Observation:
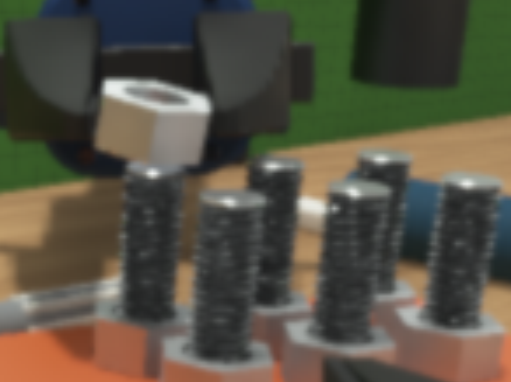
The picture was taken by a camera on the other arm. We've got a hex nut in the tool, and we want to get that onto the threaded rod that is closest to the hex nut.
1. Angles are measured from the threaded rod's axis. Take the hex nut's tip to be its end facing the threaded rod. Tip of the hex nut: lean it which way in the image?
Right

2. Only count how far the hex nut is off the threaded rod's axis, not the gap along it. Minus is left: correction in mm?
2 mm

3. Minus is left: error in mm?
-2 mm

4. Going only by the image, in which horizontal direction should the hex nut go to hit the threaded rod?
Rightward

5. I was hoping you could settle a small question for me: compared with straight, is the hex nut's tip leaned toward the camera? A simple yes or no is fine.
No

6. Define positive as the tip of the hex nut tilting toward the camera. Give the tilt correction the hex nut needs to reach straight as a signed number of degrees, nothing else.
5

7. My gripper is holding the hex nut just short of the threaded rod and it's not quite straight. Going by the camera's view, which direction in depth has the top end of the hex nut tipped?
Toward the camera
